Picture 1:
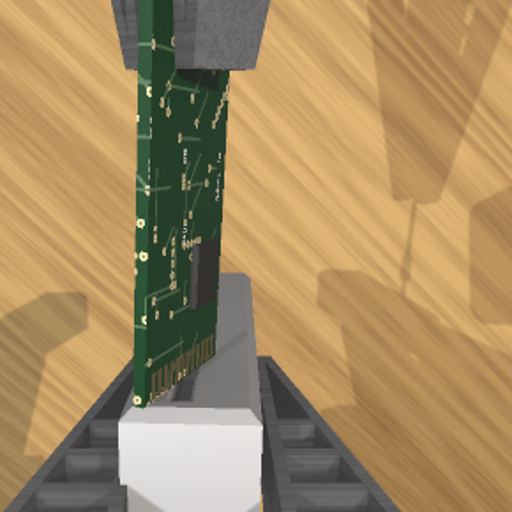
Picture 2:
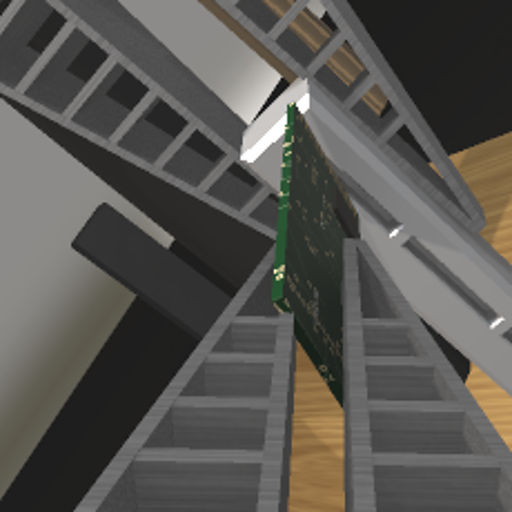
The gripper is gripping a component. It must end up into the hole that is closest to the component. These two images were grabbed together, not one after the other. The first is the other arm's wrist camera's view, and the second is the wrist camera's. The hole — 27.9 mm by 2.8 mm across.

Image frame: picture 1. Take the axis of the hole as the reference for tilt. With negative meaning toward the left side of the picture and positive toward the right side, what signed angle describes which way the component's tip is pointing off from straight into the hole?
-2°

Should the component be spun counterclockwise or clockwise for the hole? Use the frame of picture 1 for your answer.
Counterclockwise

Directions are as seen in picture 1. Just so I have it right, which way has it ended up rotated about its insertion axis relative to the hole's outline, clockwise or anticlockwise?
Clockwise

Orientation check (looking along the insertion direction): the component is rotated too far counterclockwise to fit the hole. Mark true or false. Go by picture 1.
False

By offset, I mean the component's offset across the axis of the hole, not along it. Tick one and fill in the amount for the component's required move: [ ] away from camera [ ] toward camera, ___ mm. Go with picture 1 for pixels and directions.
Away from camera, 7.1 mm

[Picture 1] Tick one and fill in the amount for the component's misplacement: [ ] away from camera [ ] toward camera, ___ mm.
Toward camera, 7.1 mm

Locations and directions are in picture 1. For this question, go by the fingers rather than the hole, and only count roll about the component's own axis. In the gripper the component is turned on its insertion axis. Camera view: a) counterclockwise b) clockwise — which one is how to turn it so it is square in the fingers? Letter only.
b

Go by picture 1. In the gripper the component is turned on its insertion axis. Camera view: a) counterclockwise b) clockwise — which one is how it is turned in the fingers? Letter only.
a

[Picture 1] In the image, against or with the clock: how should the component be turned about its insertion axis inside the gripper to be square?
with the clock

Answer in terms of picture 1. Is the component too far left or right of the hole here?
left
